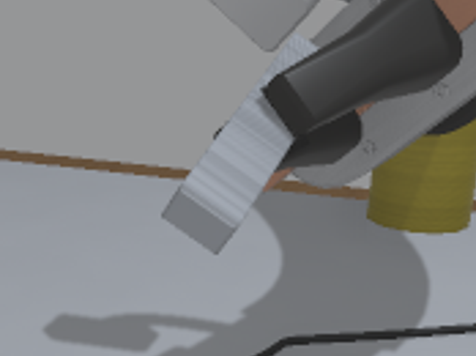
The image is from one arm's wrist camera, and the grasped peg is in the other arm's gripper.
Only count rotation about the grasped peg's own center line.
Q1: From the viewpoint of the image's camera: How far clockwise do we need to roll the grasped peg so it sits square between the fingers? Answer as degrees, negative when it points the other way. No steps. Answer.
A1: 11
